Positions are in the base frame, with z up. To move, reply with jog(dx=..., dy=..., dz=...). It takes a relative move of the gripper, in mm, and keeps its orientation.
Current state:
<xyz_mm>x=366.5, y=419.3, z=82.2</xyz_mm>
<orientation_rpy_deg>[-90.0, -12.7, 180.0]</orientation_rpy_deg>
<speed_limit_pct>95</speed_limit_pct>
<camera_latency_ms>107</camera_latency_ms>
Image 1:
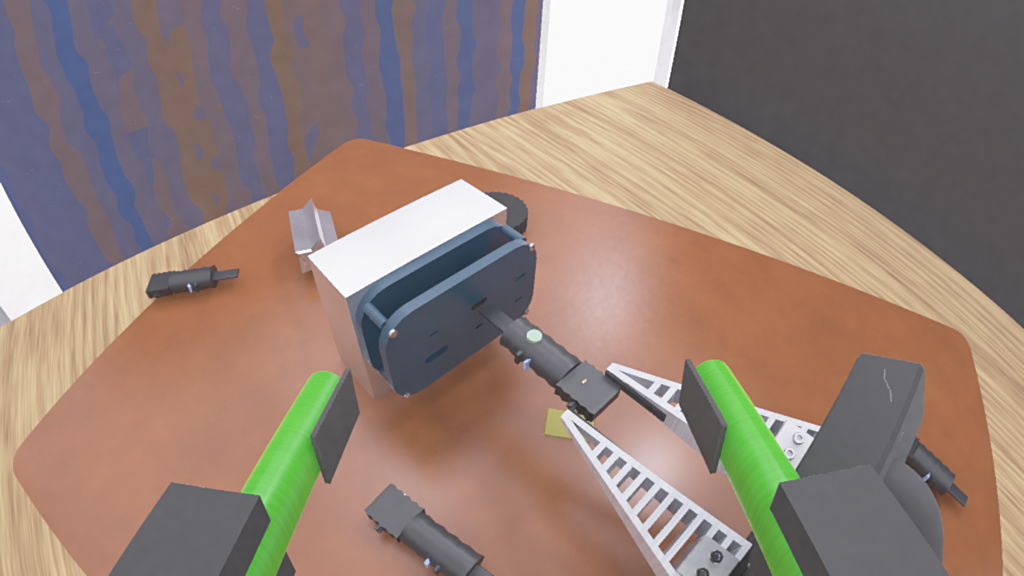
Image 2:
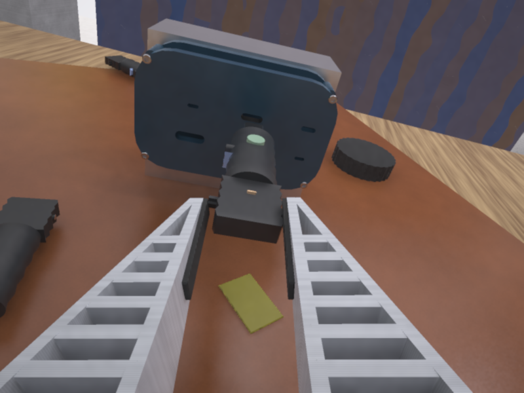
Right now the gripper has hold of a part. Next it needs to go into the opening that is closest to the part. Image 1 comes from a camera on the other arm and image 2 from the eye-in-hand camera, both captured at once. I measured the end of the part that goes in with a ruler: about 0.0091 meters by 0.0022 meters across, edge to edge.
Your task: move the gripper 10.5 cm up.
jog(dx=0.0, dy=0.0, dz=105.0)
